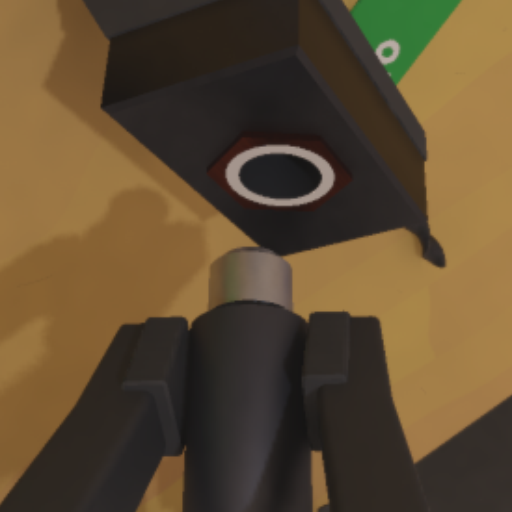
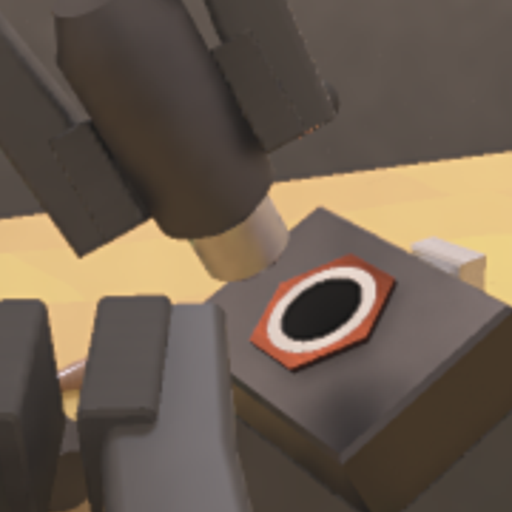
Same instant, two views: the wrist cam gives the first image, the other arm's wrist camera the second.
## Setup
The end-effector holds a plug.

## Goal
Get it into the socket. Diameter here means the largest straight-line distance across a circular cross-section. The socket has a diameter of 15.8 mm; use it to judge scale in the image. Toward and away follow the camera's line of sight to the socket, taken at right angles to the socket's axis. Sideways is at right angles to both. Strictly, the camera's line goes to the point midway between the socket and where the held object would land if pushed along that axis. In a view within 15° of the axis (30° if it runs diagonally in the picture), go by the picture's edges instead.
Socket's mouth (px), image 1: (280, 177)
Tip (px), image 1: (251, 260)
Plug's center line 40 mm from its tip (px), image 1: (248, 473)
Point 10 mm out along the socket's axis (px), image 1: (279, 221)
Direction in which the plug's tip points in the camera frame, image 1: [-0.07, -0.90, 0.44]
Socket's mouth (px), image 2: (321, 308)
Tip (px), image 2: (252, 259)
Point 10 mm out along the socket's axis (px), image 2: (296, 267)
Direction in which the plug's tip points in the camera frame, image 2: [0.38, 0.72, 0.57]
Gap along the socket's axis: 16.8 mm
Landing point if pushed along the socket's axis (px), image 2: (296, 330)
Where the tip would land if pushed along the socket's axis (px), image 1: (254, 184)
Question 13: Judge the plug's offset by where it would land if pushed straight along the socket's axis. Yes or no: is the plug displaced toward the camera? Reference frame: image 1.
No
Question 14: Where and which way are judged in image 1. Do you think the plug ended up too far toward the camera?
No
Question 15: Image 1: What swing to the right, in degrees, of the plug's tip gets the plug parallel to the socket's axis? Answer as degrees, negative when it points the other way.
1
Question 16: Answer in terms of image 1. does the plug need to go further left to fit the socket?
no
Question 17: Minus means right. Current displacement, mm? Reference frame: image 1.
4.9 mm
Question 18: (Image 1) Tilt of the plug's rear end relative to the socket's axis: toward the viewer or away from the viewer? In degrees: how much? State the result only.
0°
